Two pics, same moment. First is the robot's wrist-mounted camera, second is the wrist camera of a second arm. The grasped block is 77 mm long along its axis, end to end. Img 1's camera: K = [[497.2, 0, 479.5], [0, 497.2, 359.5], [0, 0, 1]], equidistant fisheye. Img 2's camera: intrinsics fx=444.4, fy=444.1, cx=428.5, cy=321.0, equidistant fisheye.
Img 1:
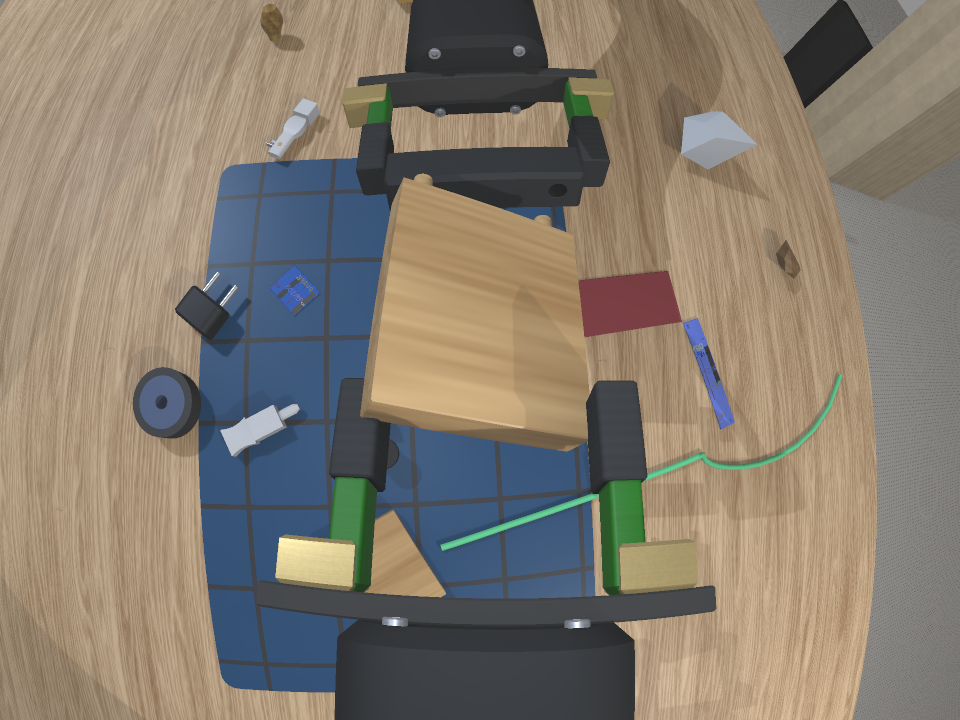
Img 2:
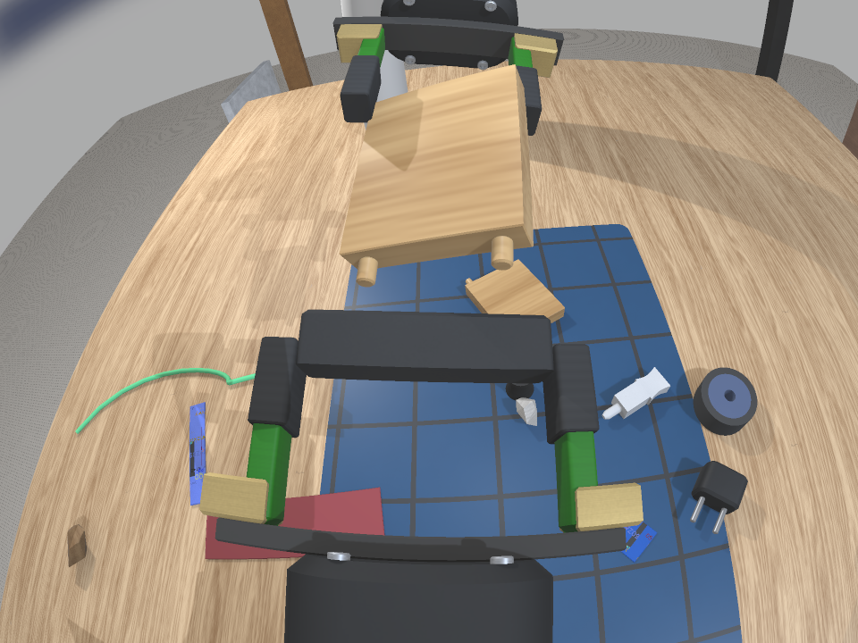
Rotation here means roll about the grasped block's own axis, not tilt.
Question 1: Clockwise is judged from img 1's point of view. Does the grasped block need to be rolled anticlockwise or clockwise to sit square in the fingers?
anticlockwise
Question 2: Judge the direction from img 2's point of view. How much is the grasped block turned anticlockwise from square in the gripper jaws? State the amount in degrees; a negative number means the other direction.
+25
